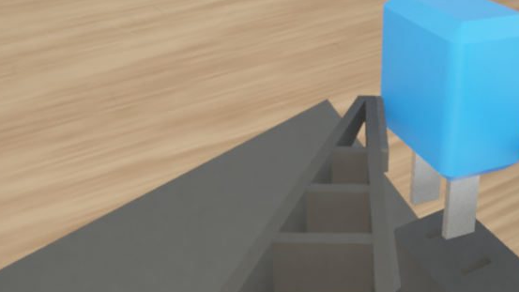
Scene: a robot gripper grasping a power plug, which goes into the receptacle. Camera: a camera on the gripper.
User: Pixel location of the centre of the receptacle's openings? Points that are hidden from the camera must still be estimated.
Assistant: (457, 247)

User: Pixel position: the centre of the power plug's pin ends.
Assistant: (440, 217)

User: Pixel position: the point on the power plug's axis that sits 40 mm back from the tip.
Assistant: (455, 25)

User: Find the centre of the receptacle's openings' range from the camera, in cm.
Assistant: 13.5 cm

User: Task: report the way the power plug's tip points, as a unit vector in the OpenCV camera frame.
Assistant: [-0.01, 0.93, 0.38]

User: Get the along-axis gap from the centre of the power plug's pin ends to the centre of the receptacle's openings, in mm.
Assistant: 7.4 mm

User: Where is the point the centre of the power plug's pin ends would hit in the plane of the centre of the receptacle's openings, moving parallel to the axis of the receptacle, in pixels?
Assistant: (442, 246)

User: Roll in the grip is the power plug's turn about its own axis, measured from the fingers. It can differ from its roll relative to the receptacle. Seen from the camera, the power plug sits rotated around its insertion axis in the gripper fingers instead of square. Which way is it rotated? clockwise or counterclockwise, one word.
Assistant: counterclockwise

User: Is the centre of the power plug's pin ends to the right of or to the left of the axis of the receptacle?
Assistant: left

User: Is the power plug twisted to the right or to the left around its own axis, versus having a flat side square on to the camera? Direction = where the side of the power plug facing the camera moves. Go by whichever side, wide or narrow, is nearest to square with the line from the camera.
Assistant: right

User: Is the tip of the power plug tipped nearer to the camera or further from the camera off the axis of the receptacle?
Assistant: nearer

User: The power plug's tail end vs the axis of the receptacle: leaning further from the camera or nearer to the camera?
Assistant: further

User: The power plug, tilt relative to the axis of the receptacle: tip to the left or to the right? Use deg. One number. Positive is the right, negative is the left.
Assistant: -7.7

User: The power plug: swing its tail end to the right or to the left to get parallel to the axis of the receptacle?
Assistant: left
